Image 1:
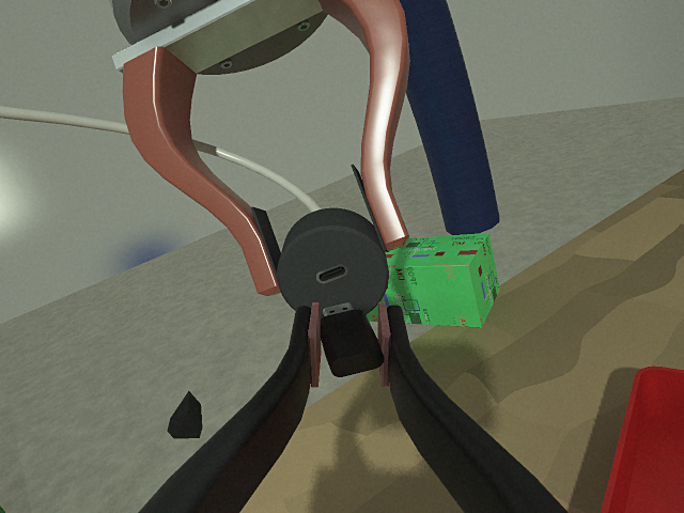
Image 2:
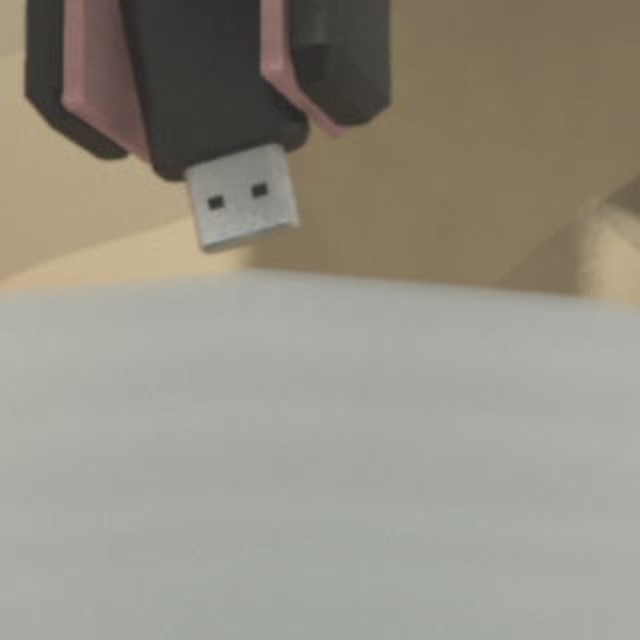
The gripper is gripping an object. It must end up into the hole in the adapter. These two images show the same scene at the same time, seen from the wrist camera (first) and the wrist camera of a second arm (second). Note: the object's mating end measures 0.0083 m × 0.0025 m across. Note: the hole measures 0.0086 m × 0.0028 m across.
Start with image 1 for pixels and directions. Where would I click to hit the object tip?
(337, 308)

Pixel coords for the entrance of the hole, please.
(332, 273)

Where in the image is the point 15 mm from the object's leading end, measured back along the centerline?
(347, 336)

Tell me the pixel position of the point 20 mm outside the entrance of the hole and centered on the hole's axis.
(330, 309)

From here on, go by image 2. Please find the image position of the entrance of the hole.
(248, 388)

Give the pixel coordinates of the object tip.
(250, 240)

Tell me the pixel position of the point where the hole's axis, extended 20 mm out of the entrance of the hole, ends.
(249, 136)

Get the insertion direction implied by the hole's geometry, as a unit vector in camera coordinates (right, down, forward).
[0.00, 0.99, -0.17]

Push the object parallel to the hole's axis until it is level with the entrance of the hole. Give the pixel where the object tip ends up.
(250, 401)

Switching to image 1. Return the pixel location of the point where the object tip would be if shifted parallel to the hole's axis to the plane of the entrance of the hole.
(337, 285)

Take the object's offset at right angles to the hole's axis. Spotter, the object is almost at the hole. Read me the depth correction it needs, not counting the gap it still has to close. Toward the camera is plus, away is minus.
+4.0 mm

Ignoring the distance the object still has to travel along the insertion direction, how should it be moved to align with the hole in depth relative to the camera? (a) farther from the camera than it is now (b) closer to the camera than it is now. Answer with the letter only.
b

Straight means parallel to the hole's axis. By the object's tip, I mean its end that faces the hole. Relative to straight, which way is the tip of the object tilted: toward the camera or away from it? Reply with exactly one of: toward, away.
away

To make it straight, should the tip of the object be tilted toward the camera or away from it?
The tip should be tilted 5° toward the camera.

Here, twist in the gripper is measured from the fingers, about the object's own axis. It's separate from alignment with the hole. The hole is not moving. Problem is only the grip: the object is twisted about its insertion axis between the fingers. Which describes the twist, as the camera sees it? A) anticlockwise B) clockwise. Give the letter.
A

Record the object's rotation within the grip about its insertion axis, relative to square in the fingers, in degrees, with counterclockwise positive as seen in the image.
+8°

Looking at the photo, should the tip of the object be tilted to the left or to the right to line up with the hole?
To the right.

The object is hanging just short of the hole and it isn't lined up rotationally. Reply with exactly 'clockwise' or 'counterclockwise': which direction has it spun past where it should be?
clockwise
